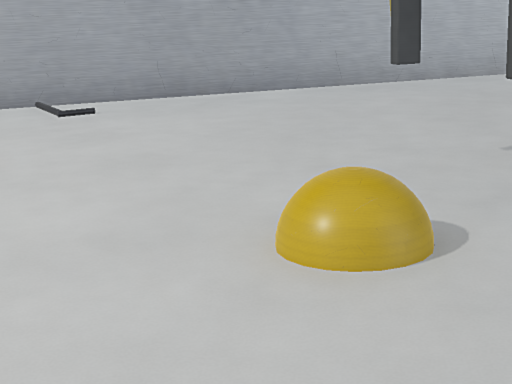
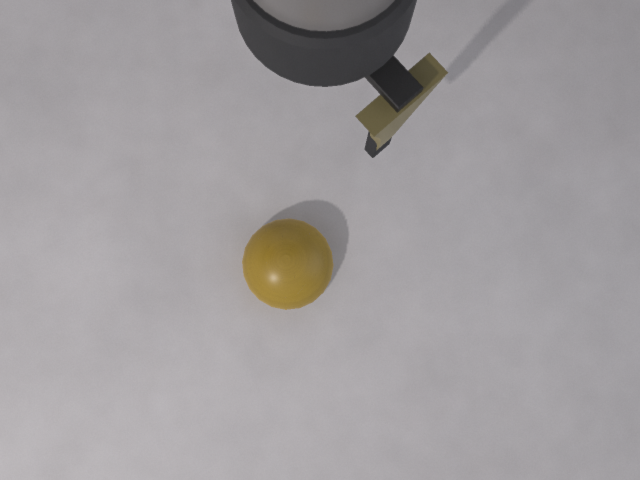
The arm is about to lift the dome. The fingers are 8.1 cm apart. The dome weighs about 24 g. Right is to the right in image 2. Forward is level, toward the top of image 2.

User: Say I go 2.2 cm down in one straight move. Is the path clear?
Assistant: Yes.
